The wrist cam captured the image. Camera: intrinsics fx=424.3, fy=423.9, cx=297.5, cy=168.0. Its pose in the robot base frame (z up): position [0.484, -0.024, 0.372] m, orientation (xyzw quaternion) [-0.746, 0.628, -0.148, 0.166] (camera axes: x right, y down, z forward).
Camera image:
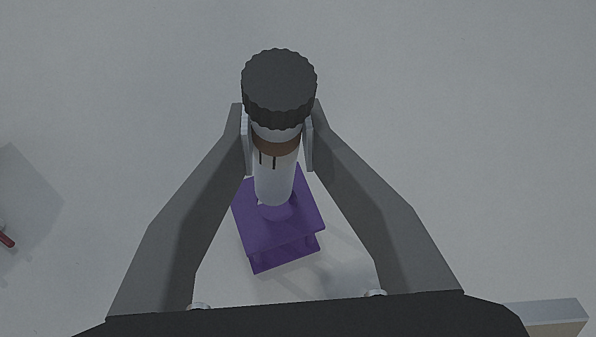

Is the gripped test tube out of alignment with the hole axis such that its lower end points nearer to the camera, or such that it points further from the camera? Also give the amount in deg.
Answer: 2.3 degrees further

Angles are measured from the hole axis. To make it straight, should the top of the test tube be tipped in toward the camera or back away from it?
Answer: It should be tipped 2.3 degrees back away from the camera.

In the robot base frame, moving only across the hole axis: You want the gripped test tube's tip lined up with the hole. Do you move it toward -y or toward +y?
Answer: -y

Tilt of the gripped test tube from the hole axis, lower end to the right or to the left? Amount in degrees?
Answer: 3.2 degrees left

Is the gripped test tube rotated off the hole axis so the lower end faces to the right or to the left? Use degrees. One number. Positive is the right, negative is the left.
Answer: -3.2

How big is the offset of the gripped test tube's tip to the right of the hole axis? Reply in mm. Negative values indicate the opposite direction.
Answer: -1.4

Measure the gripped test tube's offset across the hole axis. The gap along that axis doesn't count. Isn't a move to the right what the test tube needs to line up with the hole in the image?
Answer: Yes

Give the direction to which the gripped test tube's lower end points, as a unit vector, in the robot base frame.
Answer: [0.02, 0.06, -1.00]

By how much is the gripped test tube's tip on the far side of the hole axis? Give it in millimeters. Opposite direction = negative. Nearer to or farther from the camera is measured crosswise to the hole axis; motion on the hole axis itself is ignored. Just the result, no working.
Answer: 5.6

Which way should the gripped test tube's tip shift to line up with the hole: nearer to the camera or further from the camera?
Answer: Nearer

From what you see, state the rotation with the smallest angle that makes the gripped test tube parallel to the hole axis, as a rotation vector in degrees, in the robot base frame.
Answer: [-4, 1, 0]

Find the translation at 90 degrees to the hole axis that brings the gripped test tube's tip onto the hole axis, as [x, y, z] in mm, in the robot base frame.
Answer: [-5.0, -2.9, 0.0]

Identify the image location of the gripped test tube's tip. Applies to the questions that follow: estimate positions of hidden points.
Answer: (273,189)

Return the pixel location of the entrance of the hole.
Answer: (277,201)

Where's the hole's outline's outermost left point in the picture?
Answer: (256,204)

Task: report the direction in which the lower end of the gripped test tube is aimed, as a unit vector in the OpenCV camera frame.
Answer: [-0.07, 0.40, 0.91]

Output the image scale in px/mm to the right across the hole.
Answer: 1.9

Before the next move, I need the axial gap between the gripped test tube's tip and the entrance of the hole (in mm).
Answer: 4.9

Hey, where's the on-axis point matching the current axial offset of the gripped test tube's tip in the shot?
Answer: (276,198)

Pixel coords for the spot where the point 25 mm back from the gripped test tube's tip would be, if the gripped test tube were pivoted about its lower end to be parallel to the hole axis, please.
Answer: (271,169)

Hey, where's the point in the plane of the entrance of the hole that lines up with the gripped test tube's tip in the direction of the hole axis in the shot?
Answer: (273,192)

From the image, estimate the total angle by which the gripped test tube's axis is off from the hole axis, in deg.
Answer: 4.0
